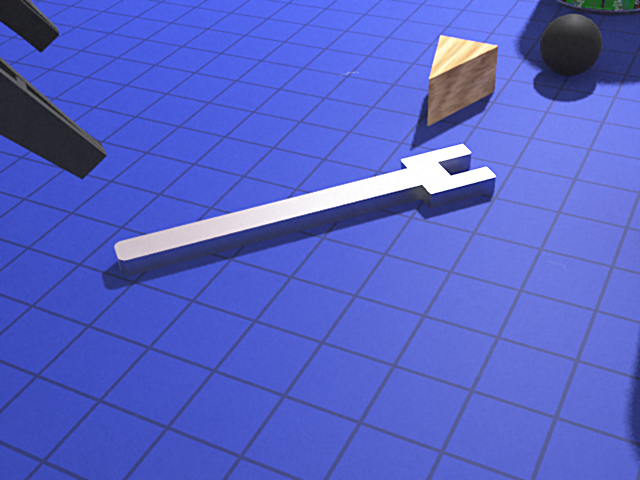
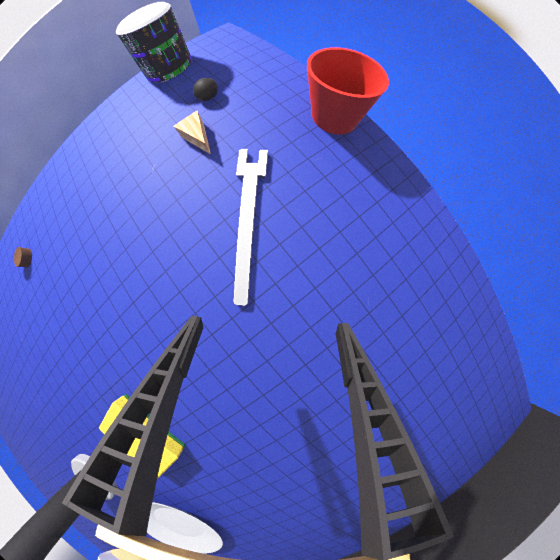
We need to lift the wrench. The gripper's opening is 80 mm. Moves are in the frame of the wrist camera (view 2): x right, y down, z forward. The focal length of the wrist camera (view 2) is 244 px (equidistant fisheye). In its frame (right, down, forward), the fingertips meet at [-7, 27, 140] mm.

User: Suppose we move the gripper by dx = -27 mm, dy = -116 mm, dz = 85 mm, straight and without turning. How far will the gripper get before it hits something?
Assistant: All the way

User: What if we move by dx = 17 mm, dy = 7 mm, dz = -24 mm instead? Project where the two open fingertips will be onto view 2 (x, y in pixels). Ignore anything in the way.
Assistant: [221, 344] and [379, 349]

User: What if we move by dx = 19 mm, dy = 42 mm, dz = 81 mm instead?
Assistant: [250, 351] and [335, 354]

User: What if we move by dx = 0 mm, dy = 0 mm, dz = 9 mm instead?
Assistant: [207, 319] and [333, 325]

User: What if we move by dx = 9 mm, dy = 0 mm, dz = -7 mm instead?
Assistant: [213, 324] and [354, 330]

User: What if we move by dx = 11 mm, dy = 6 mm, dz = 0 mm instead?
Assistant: [220, 332] and [353, 337]

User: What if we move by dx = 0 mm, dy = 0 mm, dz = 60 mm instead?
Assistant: [224, 310] and [320, 314]

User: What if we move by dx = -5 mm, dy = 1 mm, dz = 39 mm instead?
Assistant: [211, 314] and [317, 319]
